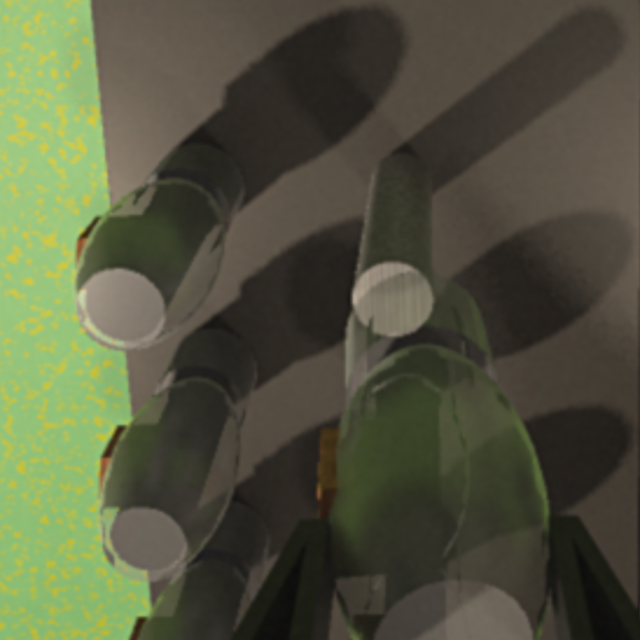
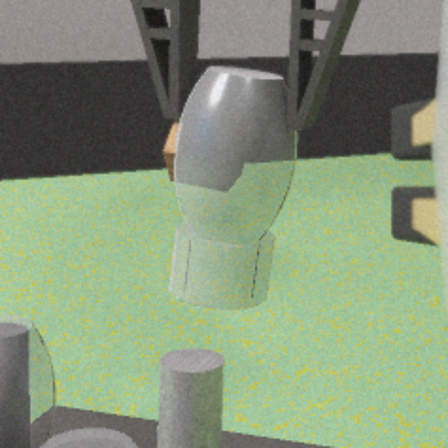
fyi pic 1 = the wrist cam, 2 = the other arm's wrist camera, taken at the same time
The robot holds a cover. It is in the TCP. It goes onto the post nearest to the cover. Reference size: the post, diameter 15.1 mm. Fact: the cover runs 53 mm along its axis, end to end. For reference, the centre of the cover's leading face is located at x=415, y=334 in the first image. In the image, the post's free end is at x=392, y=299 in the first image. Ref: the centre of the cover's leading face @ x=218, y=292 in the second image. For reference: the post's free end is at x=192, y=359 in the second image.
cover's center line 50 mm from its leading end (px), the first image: x=449, y=623
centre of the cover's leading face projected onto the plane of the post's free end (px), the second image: x=216, y=356
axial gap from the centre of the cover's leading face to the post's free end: 16 mm
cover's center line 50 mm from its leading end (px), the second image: x=244, y=85
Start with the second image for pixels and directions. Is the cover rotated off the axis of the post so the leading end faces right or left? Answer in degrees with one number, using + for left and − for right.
+5
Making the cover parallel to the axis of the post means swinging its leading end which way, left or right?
right
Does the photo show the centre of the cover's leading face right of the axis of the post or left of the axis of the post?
right
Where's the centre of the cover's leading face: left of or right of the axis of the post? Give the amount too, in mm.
right, 6 mm
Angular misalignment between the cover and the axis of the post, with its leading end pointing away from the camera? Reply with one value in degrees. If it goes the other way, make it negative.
+2
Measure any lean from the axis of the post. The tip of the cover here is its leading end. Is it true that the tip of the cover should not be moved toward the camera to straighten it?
No
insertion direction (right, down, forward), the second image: [-0.07, 0.98, 0.19]
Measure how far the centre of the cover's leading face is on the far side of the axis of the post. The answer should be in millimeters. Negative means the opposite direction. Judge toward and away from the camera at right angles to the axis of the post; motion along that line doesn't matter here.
+2
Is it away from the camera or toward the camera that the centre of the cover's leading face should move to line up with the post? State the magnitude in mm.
toward, 2 mm
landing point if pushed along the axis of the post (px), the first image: x=416, y=280
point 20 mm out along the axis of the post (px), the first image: x=387, y=370
